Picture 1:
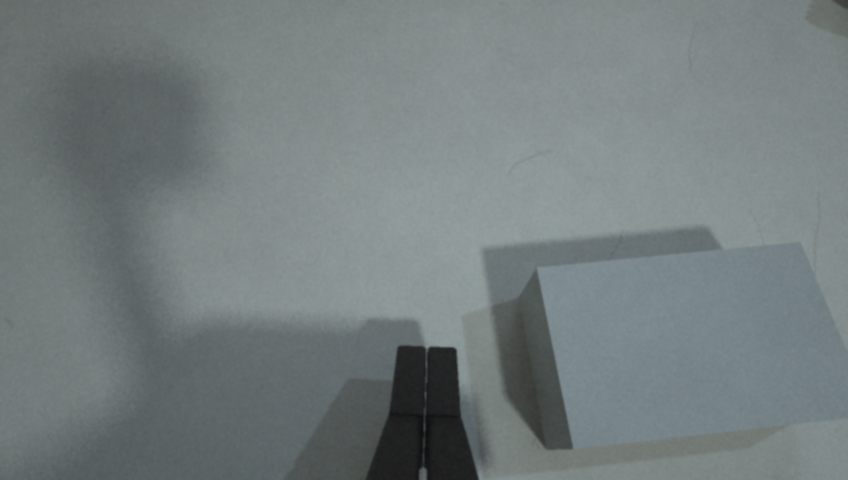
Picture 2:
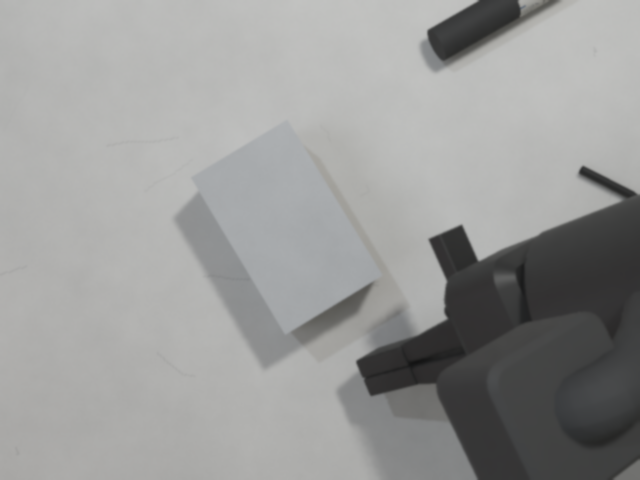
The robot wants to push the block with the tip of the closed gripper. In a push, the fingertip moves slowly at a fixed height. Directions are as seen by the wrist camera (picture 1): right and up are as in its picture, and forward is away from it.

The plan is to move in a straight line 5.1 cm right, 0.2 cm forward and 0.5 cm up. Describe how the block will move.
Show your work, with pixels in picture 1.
The push goes from (426, 371) to (601, 352).
In picture 1, it goes mostly right.
The center of mass is at (670, 347). Projected to the push's height, it's at (676, 345).
The push's line passes through the center of mass.
Pushing right, through the center of mass, slides it with almost no turn.
Answer: It slides along with almost no turn.
